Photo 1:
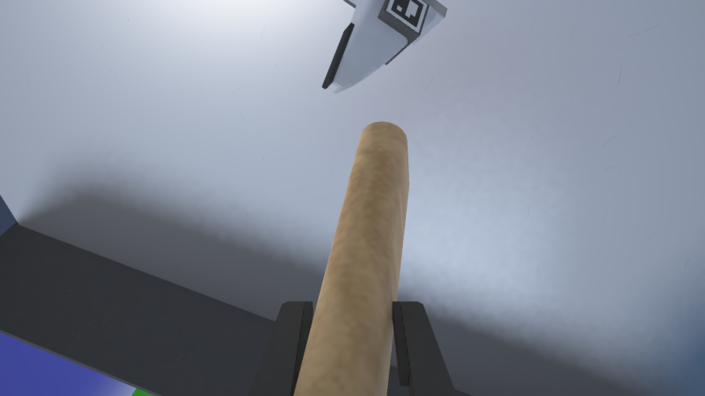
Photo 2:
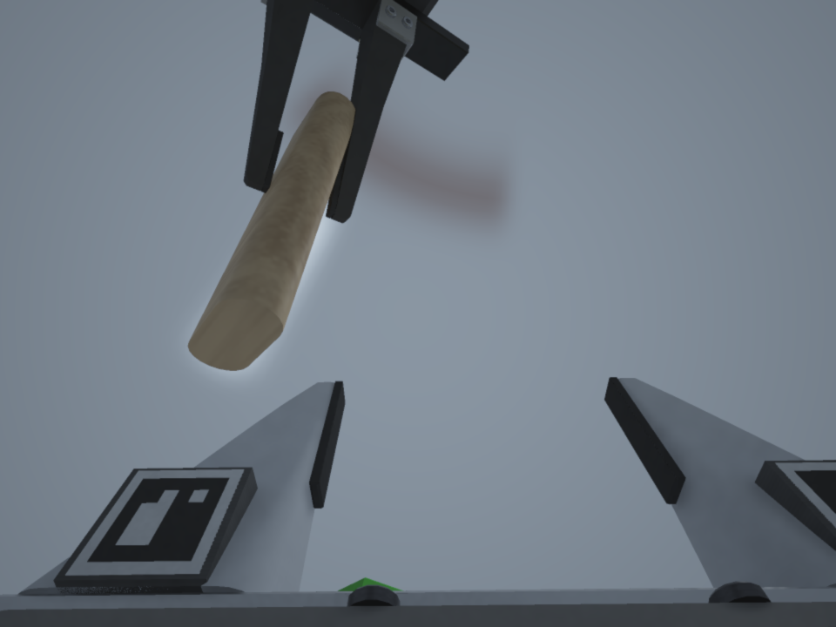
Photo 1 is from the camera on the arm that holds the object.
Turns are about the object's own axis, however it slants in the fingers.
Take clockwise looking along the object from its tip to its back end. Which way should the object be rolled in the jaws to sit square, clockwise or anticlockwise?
Anticlockwise
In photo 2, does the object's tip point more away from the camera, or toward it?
Toward
